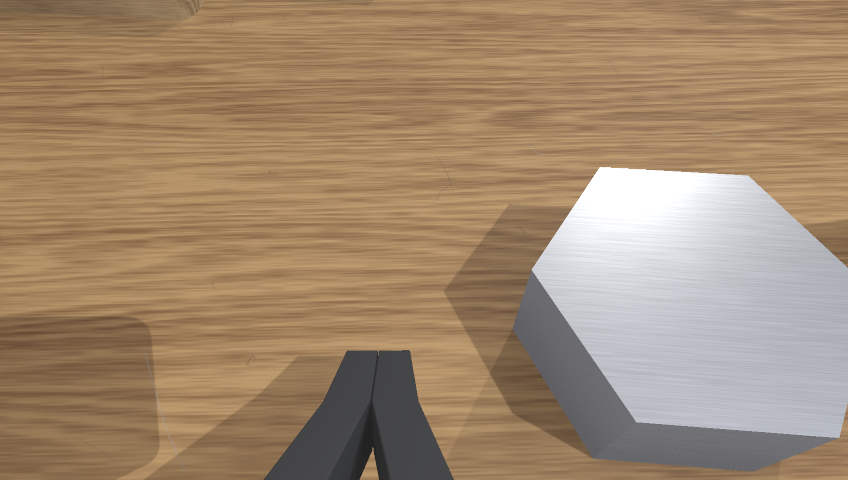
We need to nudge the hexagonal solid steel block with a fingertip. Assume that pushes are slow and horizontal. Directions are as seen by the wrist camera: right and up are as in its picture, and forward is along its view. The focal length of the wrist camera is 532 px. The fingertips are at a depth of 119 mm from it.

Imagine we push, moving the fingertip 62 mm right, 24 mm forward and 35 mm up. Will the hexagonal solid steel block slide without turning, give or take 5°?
No
